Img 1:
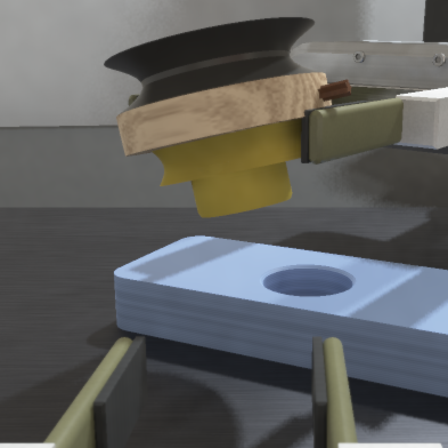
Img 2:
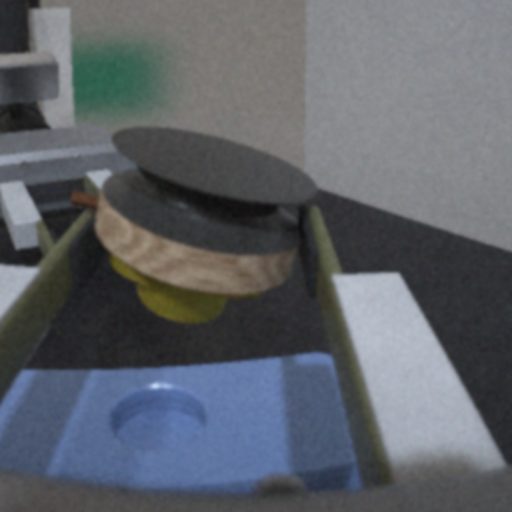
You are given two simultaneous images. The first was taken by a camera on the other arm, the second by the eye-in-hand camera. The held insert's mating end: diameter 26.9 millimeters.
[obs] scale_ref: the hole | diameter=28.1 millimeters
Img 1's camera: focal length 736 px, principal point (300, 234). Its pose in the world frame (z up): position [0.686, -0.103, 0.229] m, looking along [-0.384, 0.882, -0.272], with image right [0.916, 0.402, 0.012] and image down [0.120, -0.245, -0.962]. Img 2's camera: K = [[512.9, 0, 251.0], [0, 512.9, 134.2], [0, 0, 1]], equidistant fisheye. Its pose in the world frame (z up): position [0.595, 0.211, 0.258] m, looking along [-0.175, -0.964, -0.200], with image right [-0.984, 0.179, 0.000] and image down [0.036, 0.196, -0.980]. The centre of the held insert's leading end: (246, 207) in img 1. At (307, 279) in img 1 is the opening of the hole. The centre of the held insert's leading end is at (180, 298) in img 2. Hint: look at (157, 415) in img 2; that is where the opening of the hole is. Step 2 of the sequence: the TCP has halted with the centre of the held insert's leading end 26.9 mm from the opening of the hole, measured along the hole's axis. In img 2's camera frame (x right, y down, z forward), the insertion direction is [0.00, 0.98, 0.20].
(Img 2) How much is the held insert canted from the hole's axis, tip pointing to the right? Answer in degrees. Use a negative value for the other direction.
-14.9
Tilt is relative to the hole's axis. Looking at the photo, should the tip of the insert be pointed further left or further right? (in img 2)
It should be pointed further right.
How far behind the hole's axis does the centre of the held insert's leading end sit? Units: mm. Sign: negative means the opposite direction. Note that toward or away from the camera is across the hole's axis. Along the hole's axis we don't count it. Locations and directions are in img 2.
22.2
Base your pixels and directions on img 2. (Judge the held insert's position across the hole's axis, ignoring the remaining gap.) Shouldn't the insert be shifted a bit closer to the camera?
Yes
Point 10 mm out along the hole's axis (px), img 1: (308, 248)
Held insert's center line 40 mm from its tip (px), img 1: (214, 64)
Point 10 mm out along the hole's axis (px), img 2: (154, 389)
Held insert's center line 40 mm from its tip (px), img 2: (211, 176)
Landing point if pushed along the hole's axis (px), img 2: (185, 368)
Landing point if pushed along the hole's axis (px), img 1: (247, 297)
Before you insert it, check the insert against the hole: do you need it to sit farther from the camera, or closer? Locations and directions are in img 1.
Farther
